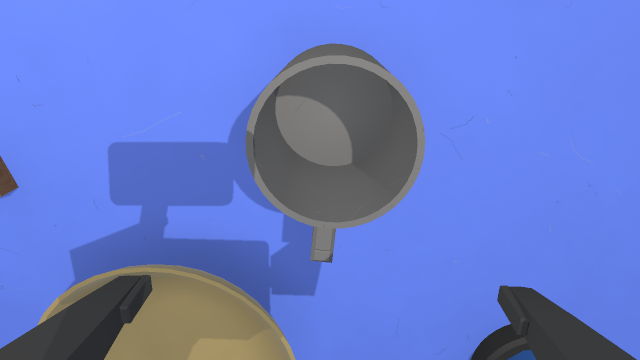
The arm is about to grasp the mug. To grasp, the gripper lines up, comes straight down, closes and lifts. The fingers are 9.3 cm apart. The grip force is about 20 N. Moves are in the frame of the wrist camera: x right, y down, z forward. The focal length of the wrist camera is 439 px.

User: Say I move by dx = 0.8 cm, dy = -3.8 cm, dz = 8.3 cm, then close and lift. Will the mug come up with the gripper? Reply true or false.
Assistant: false

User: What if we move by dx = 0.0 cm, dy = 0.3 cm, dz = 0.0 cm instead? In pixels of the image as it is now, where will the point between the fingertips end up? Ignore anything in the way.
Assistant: (323, 299)

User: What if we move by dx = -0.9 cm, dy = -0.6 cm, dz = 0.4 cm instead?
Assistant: (291, 262)

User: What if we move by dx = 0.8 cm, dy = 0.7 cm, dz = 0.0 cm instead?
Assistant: (355, 312)

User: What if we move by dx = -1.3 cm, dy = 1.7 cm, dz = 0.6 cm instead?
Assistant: (279, 342)

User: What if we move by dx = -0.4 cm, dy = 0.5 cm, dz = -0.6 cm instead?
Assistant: (308, 312)

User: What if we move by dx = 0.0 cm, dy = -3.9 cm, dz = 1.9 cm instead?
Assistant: (323, 146)

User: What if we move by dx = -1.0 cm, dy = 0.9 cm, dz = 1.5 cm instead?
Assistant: (290, 305)
